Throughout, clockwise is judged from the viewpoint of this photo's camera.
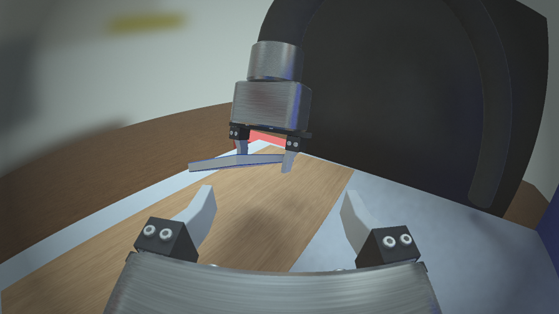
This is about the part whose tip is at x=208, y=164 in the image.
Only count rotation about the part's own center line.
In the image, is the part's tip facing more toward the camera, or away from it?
toward
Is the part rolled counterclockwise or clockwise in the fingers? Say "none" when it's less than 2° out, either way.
counterclockwise
